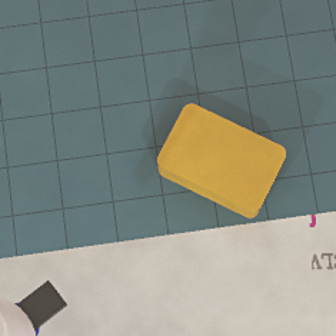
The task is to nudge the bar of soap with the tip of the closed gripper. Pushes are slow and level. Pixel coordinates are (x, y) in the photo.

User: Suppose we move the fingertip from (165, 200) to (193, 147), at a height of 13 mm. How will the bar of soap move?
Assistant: It slides, and turns clockwise by about 30° (seen from above).
